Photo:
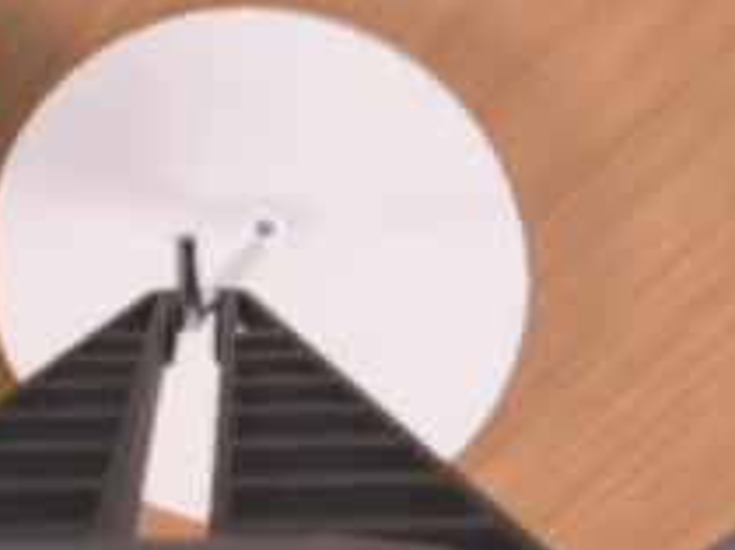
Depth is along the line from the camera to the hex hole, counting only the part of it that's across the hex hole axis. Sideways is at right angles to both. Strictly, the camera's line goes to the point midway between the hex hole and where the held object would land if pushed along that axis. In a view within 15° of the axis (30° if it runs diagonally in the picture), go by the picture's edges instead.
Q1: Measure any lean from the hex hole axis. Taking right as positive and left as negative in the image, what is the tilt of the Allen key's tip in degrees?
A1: 7°
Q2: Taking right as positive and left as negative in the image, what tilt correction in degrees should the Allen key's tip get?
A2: -7°
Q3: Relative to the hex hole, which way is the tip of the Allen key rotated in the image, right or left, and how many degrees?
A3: Right, 7 degrees
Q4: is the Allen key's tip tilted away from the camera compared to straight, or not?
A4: no
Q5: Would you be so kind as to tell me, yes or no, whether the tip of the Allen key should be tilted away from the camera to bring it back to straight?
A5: Yes
